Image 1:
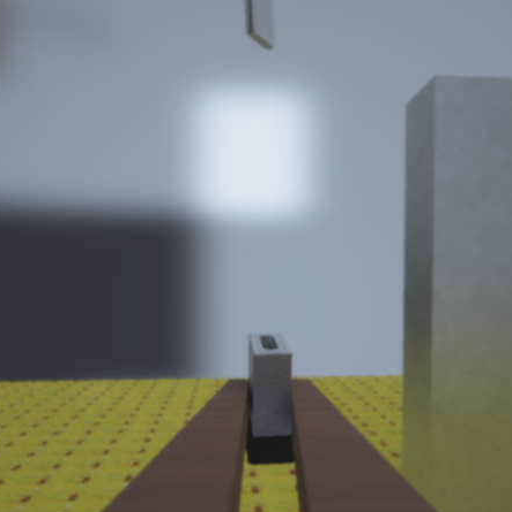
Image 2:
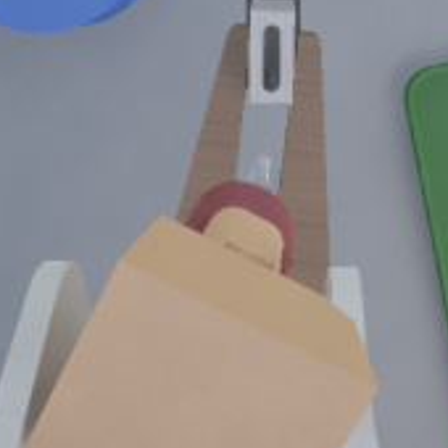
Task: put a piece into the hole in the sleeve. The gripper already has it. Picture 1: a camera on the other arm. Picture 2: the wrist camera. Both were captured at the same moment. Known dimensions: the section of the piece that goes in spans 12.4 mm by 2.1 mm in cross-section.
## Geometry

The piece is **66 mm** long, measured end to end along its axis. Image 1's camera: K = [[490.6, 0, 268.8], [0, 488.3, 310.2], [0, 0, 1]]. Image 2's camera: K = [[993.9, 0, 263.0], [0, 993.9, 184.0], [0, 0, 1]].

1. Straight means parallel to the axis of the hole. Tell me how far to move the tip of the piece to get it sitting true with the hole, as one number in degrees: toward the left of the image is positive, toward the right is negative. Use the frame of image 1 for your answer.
3°
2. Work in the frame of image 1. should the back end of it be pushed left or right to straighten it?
right
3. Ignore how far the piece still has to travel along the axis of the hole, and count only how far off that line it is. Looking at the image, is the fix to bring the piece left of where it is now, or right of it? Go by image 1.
The fix is to bring it right.
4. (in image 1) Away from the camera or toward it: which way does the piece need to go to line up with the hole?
away
